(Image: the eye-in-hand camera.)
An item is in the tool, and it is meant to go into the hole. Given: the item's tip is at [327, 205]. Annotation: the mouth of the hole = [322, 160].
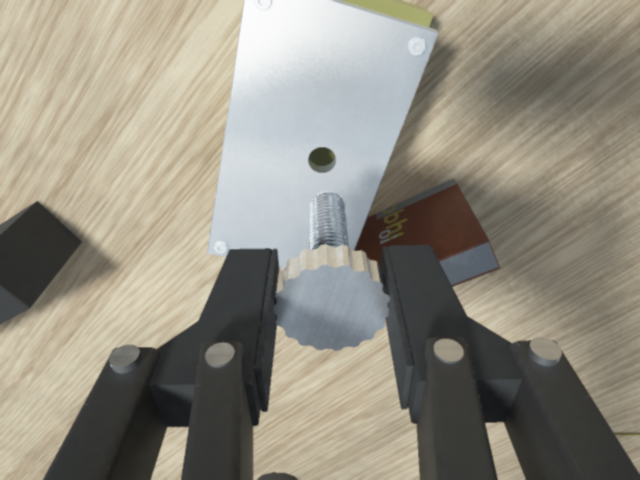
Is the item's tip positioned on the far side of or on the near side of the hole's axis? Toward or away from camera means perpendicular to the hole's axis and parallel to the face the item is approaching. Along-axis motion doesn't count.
Near side
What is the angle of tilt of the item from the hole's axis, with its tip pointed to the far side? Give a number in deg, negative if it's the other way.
0
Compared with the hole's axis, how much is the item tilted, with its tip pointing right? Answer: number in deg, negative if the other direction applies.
0
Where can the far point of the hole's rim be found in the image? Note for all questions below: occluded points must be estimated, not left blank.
[322, 173]
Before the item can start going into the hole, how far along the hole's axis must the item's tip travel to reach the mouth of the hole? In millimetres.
42.9 mm
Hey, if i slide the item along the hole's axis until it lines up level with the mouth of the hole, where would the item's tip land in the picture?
[325, 146]
